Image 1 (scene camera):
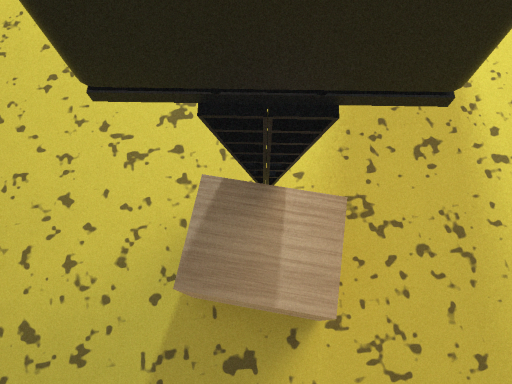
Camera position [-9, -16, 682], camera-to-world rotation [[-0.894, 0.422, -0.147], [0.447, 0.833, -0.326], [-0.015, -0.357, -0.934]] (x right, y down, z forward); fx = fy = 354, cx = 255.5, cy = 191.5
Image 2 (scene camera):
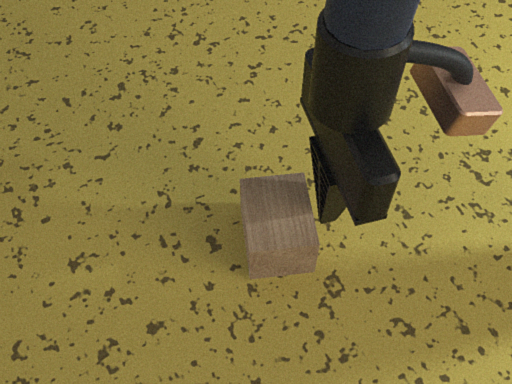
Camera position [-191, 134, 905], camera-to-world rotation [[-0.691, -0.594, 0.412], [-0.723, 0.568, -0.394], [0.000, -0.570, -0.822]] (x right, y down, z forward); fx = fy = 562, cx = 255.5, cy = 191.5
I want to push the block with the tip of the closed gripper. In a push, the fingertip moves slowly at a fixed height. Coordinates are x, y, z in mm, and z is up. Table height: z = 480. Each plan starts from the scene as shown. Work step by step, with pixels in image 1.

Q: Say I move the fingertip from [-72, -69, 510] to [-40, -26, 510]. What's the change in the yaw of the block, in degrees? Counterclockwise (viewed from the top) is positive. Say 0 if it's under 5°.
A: Center of mass: [263, 251]
Path: [320, 175] to [308, 276]
Looking along the push, its line passes 23 mm left of the center of mass.
Pushing on the left turns it clockwise.
Answer: -46

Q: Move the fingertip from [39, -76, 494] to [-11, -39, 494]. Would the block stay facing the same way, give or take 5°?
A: Center of mass: [263, 251]
Path: [129, 263] to [244, 283]
Looking along the push, its line passes 16 mm right of the center of mass.
Pushing on the right turns it counterclockwise.
Answer: No
